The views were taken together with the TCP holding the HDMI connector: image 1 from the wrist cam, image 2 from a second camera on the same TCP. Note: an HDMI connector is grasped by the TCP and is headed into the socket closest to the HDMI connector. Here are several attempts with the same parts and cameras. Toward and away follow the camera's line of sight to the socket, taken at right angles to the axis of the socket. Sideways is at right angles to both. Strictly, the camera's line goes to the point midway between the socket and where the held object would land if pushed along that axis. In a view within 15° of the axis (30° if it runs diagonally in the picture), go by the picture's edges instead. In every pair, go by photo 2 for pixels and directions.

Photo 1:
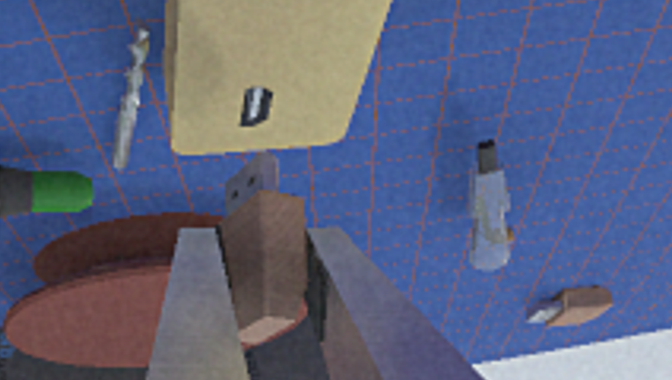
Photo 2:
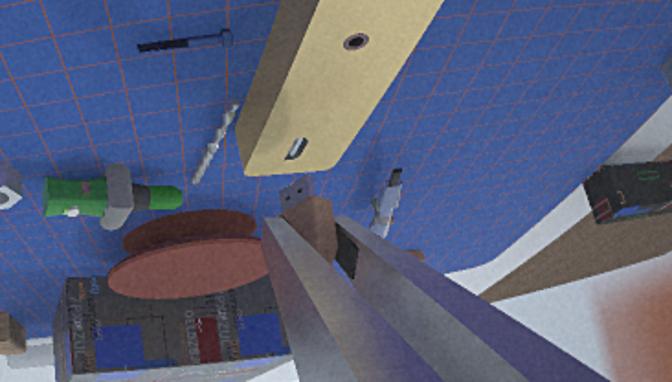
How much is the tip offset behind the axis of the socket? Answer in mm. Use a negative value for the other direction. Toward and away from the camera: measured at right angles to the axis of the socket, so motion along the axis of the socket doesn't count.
1
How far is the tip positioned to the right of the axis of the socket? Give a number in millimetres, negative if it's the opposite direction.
-3
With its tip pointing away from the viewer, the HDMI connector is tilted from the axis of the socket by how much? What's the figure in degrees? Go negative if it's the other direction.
2

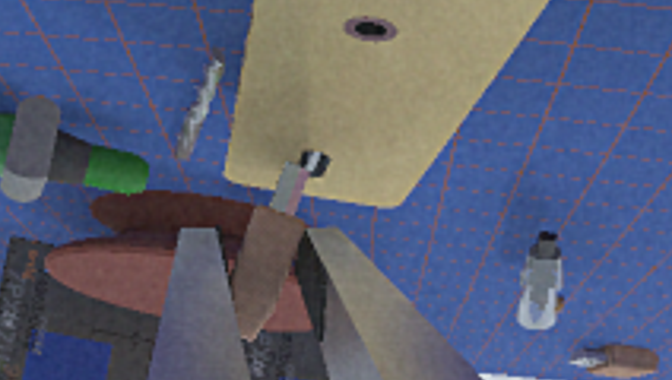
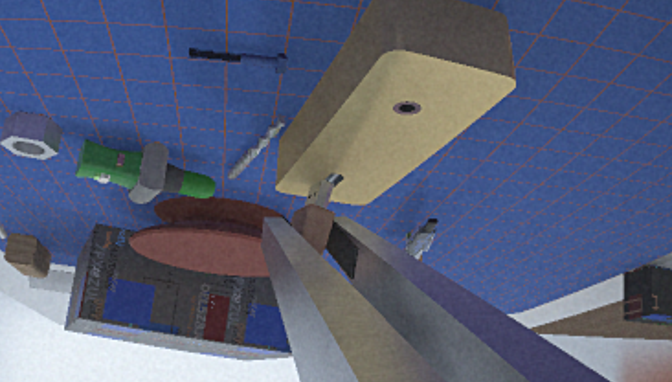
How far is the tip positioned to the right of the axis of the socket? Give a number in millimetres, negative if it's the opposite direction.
-3
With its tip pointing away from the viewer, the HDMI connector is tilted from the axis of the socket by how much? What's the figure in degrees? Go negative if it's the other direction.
-5

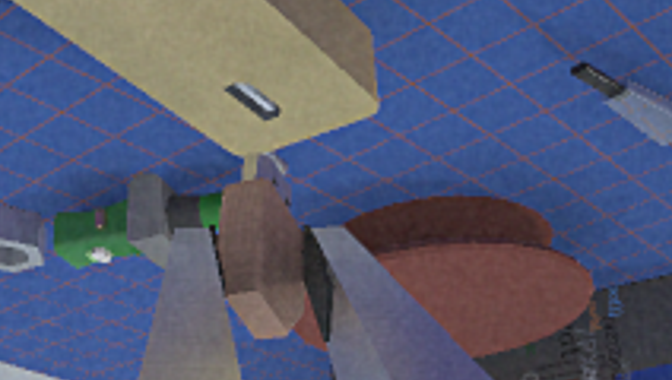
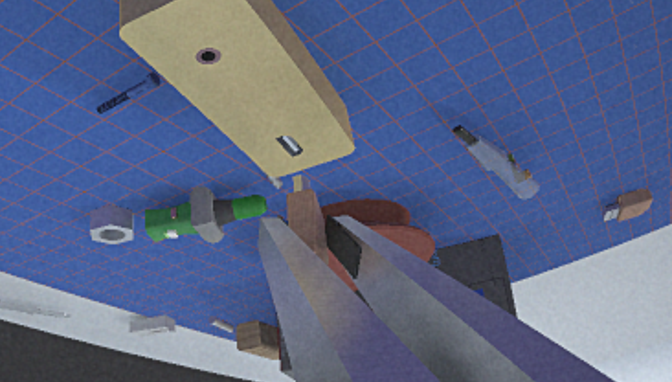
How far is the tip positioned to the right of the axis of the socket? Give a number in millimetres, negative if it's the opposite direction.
3
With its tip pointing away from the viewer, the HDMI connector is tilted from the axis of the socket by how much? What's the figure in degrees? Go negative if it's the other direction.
13
